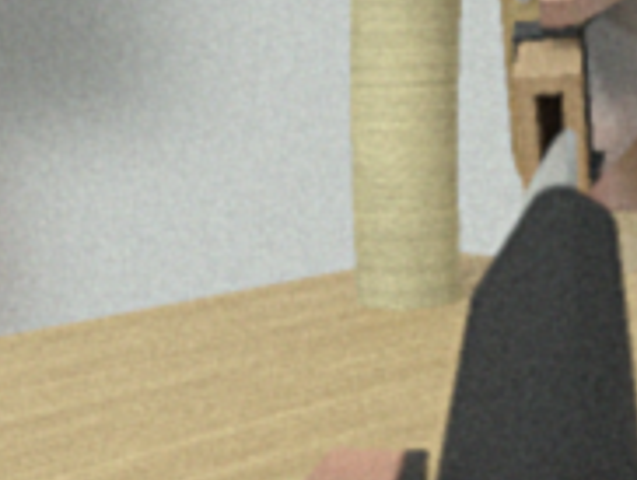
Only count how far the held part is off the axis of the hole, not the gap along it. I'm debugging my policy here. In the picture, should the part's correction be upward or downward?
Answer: Downward
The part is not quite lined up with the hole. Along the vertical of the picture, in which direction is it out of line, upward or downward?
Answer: Upward
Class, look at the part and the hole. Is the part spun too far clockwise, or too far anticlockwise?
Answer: clockwise
